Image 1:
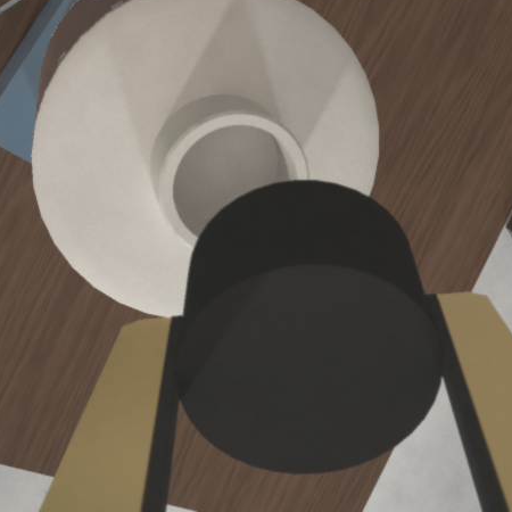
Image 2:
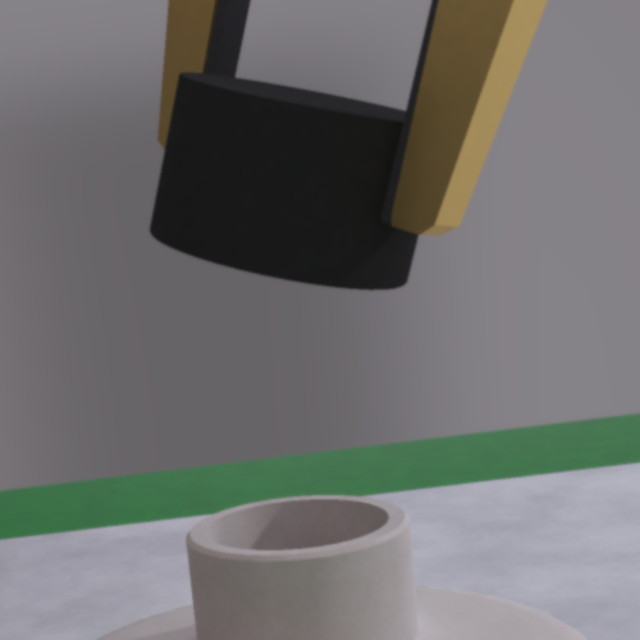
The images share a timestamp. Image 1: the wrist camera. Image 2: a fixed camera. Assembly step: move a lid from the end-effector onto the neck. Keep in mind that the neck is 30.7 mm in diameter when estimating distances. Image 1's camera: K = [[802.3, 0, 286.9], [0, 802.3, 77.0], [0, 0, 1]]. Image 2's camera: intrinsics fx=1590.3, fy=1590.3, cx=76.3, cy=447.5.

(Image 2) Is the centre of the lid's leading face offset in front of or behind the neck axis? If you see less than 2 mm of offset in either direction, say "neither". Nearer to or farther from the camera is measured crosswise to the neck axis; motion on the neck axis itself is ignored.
Behind
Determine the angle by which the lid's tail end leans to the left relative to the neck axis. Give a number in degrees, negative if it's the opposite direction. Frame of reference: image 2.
-18
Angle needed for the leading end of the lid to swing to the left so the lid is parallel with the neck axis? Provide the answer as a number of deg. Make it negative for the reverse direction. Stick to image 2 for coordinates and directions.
-18
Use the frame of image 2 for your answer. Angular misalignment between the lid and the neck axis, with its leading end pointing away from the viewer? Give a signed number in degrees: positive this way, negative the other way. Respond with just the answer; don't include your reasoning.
4
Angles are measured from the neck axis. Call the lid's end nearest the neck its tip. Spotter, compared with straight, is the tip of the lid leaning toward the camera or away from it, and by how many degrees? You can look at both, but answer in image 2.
Away from the camera, 4°
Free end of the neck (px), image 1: (236, 186)
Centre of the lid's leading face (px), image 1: (301, 277)
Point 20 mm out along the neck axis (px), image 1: (260, 222)
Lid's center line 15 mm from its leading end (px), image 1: (307, 343)
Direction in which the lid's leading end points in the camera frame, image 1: [-0.04, -0.38, 0.92]
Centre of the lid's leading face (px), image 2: (277, 256)
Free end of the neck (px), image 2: (296, 523)
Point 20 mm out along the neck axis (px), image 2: (282, 381)
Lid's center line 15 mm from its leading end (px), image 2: (301, 145)
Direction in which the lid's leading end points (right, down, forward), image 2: [-0.17, 0.94, 0.29]
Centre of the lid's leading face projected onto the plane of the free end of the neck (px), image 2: (302, 515)
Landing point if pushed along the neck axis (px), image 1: (249, 200)
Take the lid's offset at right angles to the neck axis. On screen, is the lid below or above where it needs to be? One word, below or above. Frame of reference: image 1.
below
